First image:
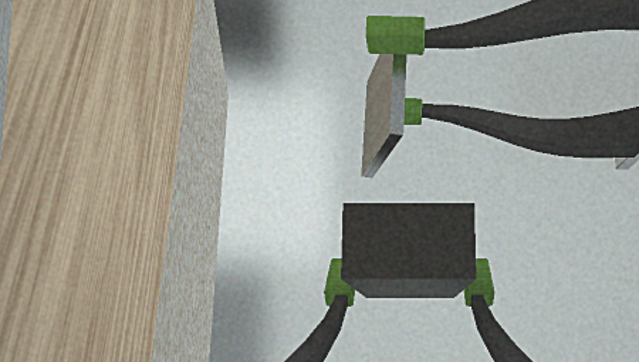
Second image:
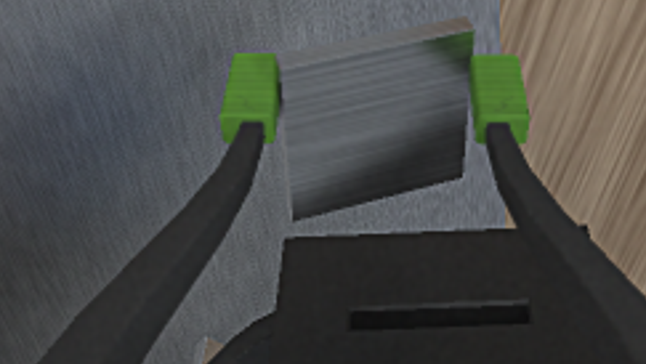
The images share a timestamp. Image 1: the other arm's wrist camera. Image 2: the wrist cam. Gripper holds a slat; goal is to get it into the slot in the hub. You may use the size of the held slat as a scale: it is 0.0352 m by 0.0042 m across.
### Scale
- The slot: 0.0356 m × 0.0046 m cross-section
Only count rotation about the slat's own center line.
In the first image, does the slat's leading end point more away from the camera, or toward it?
Toward

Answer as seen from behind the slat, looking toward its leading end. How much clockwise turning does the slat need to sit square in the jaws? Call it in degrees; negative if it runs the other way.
19

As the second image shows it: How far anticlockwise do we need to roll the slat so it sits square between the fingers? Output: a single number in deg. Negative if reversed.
-19

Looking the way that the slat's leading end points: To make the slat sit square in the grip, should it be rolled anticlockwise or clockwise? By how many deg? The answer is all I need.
Clockwise, 19°

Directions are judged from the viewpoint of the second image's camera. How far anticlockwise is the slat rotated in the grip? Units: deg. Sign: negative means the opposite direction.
19
